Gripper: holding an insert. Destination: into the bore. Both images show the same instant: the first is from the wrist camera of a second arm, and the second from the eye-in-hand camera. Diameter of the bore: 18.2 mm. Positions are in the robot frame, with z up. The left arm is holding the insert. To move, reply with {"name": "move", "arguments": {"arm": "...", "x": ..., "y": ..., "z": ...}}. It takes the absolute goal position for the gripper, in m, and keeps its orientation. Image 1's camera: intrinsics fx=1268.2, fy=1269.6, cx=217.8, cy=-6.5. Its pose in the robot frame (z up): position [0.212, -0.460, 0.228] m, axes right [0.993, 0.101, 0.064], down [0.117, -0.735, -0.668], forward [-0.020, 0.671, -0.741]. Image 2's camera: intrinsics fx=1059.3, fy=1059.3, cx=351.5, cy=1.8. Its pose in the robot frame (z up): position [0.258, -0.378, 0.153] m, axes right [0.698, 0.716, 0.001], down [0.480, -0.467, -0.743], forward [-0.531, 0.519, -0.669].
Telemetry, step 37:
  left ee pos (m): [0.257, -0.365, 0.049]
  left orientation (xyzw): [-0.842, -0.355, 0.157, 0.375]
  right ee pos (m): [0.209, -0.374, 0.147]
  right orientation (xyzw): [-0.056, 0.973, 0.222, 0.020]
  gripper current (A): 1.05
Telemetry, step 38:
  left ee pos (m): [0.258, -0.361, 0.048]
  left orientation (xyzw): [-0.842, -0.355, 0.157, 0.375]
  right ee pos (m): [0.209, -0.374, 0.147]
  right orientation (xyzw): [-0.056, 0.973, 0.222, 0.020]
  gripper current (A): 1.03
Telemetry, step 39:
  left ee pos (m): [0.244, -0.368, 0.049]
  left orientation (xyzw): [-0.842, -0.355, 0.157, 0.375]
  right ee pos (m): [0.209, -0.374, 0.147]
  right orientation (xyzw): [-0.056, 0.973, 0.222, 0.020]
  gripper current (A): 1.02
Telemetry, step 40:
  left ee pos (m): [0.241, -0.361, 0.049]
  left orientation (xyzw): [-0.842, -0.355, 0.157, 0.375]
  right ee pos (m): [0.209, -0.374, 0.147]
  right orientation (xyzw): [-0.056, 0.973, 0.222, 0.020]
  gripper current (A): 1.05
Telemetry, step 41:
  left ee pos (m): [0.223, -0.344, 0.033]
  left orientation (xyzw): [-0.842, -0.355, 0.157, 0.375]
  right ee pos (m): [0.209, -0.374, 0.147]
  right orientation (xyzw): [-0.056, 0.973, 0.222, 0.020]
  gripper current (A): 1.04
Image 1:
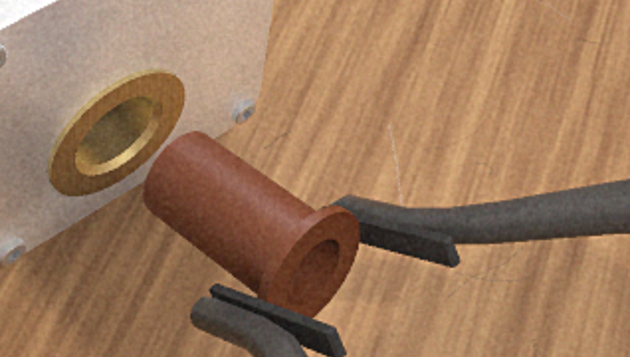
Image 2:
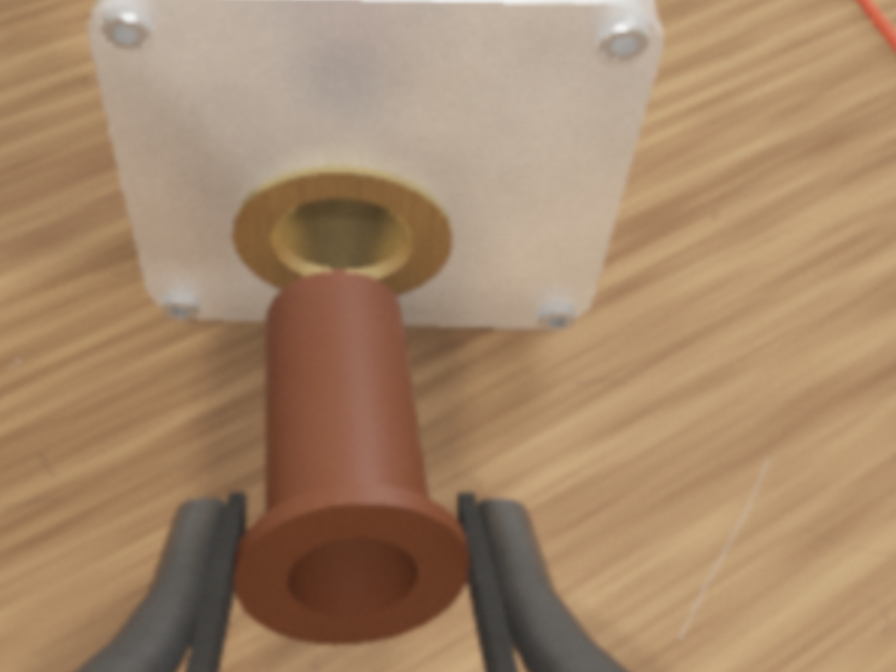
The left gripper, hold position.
{"name": "move", "arguments": {"arm": "left", "x": 0.223, "y": -0.344, "z": 0.033}}

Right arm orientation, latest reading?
[-0.056, 0.973, 0.222, 0.020]
